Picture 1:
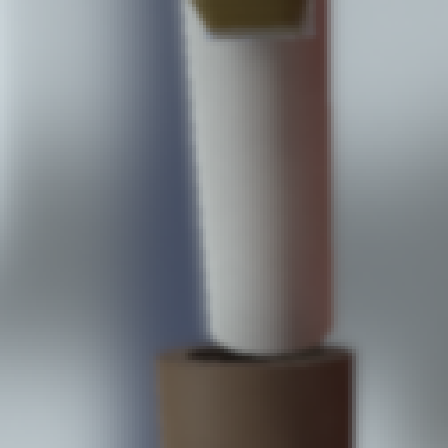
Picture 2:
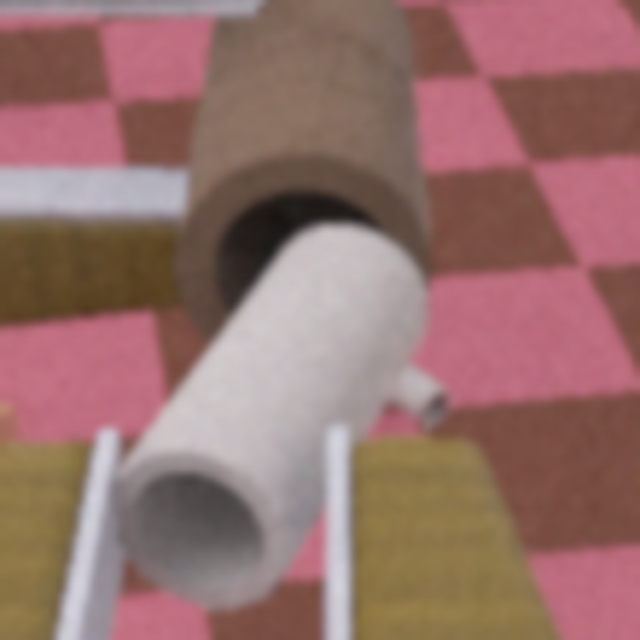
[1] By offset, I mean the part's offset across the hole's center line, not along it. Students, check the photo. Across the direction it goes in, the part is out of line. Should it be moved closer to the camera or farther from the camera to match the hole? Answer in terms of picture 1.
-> Closer
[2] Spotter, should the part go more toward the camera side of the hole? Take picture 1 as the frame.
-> Yes
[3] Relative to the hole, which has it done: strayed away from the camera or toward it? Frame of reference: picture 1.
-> away
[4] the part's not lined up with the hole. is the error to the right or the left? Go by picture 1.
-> to the right
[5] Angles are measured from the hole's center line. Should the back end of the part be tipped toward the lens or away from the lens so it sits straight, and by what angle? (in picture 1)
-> Away from the lens, 18°
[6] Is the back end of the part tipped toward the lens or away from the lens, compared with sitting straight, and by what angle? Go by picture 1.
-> Toward the lens, 18°
